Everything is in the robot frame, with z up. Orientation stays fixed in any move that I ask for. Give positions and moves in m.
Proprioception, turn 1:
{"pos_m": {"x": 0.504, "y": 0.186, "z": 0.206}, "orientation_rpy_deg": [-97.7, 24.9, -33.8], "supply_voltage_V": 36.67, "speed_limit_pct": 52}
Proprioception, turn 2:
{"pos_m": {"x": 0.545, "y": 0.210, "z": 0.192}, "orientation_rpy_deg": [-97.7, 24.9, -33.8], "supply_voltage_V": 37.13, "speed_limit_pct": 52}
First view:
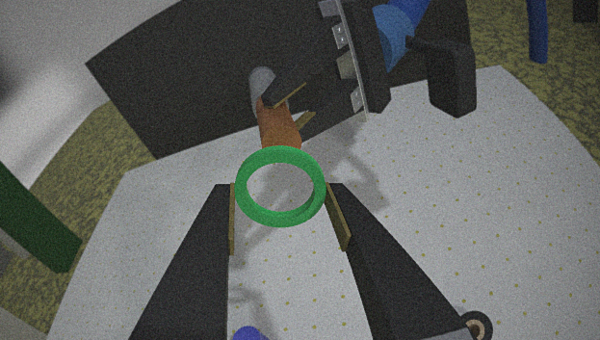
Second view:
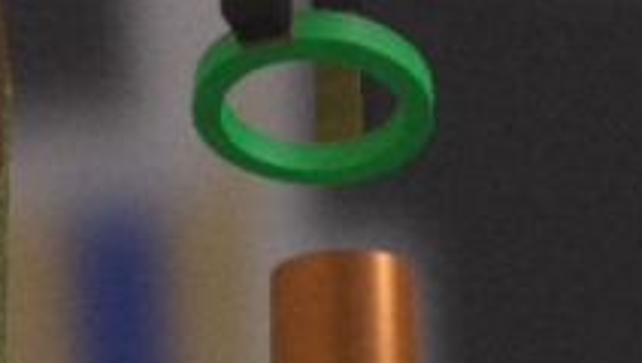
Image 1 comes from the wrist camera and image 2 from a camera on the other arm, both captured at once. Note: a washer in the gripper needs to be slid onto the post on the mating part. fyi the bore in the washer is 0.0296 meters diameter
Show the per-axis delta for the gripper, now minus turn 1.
{"x": 0.041, "y": 0.024, "z": -0.014}
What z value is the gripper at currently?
0.192
